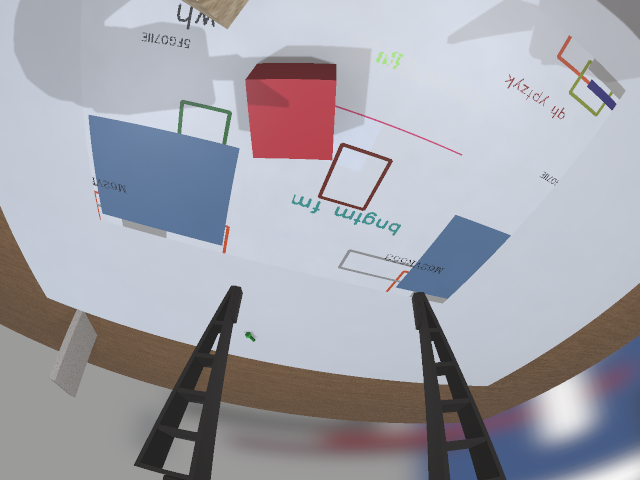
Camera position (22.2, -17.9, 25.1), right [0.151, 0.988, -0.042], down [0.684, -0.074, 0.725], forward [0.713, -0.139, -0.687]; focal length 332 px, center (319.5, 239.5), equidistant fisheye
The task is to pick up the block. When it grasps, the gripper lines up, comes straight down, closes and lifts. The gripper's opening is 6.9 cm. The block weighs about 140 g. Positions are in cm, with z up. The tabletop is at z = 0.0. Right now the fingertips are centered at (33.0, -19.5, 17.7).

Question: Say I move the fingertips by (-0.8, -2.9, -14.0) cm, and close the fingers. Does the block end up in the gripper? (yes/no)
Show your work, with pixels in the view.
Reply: Open fingertips: (243, 121) and (339, 121)
Their height above the table: 3.7 cm
Way in: clear.
The fingers overlap it by 0.3 cm from their tips.
Width at the pads: 5.9 cm
Once gripped, the pads press on it head-on.
Weight: about 140 g
Center of mass: (294, 109), 0.2 cm horizontally from the middle of where it's gripped
The pads can hold that.
Answer: yes

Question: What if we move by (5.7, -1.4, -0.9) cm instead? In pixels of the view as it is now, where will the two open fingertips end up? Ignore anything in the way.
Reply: (255, 333) and (377, 338)

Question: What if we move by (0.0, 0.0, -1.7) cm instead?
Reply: (249, 258) and (407, 263)
